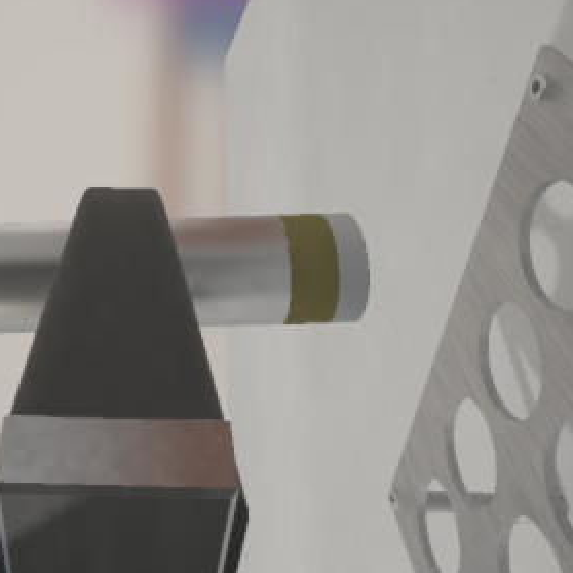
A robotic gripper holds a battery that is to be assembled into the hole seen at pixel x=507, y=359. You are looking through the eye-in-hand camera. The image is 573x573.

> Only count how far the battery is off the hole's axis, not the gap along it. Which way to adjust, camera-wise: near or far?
Near.
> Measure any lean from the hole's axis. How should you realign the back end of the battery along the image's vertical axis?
Tilt it up
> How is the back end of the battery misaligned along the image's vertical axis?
Tilted down
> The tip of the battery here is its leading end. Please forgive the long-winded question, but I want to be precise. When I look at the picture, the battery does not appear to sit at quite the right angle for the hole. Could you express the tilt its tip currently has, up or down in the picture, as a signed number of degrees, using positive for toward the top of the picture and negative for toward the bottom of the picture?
+3°
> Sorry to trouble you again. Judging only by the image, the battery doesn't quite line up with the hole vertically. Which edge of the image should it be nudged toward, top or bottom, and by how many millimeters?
Bottom, 16 mm
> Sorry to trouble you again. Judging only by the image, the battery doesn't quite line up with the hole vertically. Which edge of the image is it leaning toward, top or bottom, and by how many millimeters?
Top, 16 mm
